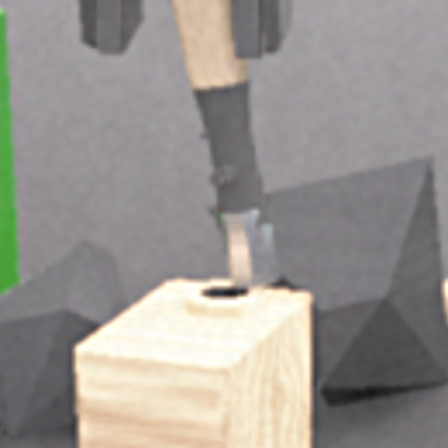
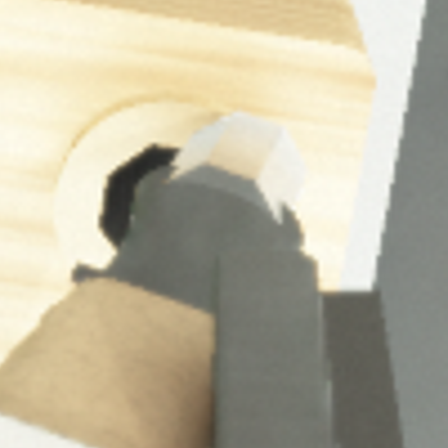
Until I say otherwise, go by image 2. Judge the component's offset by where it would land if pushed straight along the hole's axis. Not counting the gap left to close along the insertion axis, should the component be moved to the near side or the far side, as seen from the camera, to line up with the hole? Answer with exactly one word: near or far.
far

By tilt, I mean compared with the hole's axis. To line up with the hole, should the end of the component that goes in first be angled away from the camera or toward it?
toward

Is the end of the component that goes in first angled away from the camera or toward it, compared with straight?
away

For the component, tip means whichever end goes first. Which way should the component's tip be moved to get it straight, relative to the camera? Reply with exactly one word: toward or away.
toward

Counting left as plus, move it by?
5.5 mm

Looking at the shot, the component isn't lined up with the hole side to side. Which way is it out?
Right

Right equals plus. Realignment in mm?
-5.5 mm

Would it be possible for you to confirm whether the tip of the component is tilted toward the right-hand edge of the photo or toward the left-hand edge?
It is tilted toward the right-hand edge.

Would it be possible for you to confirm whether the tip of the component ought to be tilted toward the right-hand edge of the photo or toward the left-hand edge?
It ought to be tilted toward the left-hand edge.
